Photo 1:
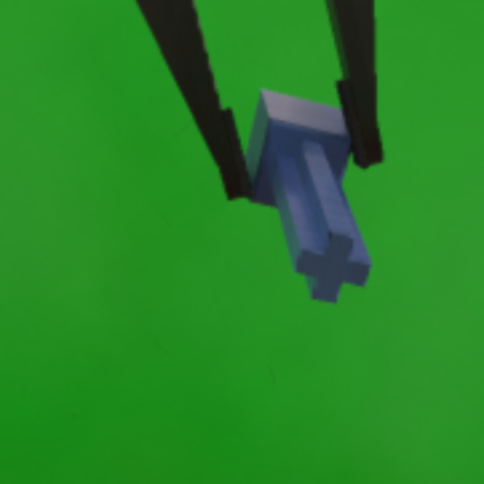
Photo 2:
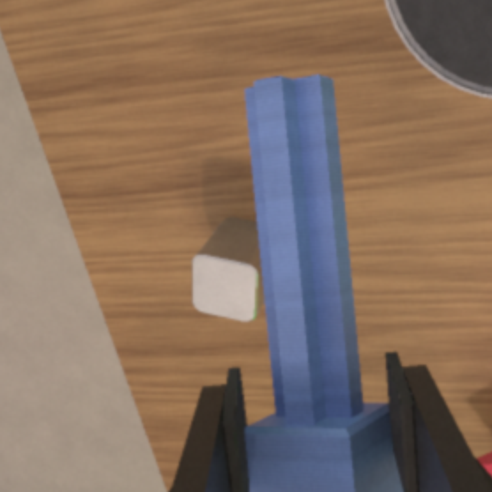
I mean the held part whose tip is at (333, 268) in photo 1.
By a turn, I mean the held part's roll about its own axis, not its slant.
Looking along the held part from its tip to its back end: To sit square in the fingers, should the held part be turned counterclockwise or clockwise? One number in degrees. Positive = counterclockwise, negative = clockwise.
27.6
